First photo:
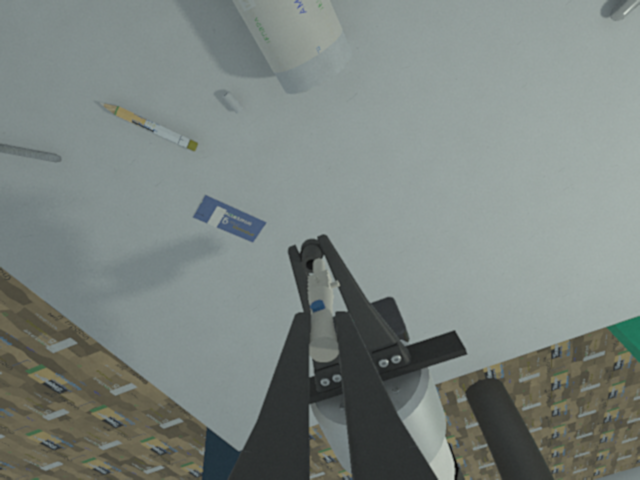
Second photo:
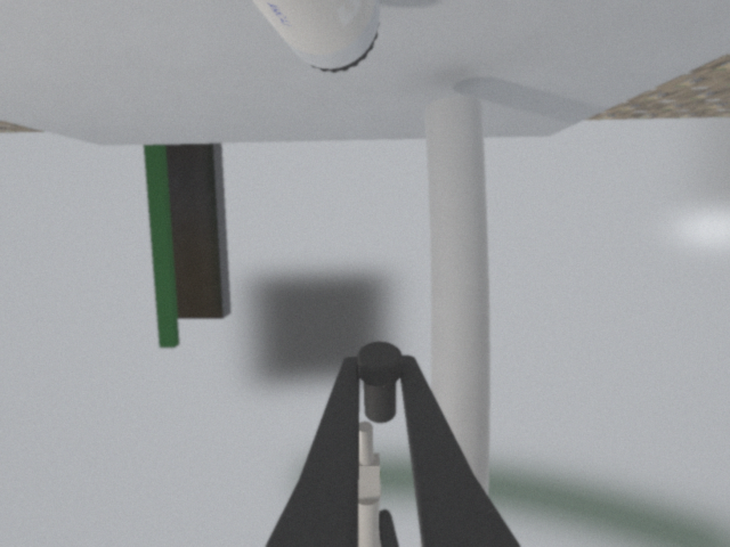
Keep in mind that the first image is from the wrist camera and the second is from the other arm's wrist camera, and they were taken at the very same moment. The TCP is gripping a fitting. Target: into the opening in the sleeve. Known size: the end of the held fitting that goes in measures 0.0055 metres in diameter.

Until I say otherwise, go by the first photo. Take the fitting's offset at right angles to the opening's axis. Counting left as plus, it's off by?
-3.8 mm
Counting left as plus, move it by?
3.8 mm
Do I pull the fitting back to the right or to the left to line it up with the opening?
left
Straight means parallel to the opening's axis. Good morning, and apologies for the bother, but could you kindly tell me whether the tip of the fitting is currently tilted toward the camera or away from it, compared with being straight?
Toward
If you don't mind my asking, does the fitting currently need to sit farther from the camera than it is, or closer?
farther
